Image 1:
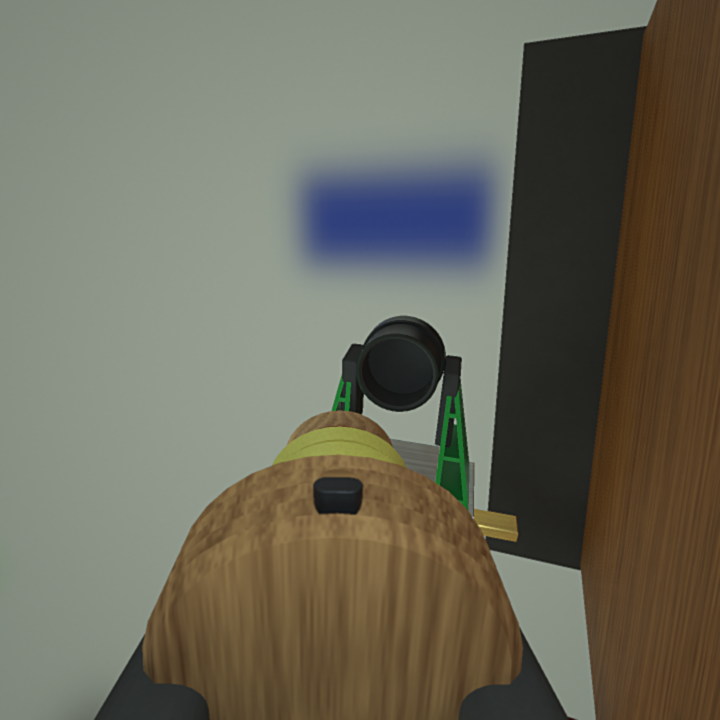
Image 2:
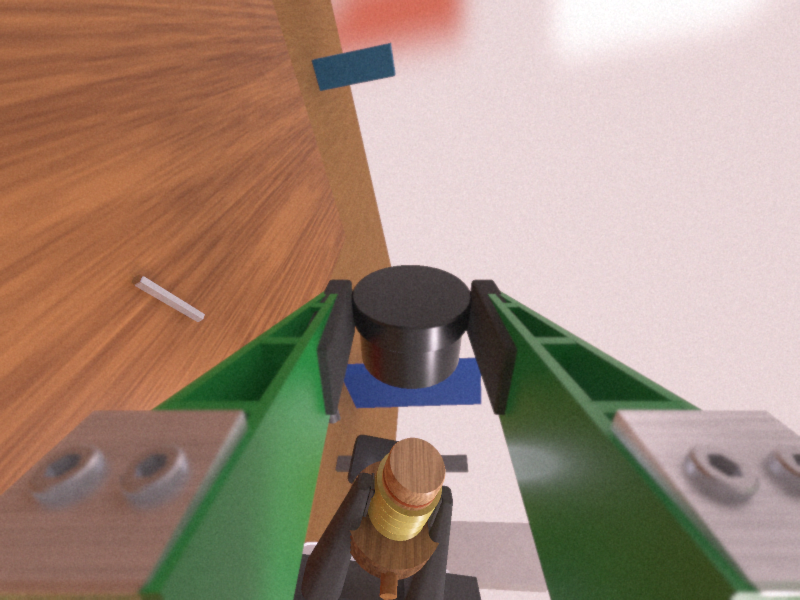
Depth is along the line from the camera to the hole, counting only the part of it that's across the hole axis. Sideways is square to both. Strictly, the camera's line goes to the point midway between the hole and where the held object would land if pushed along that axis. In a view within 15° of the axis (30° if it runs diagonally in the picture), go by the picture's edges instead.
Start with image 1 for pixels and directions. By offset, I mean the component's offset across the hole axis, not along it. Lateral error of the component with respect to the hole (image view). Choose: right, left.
Left
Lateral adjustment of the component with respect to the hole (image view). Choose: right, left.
Right
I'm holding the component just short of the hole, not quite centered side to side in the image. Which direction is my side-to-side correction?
Rightward.
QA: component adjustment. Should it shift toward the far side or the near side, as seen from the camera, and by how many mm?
Far side, 1.0 mm
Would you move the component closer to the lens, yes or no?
No
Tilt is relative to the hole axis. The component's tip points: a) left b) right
a
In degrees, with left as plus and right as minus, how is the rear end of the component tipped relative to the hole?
-13°
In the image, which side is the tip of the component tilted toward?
Left
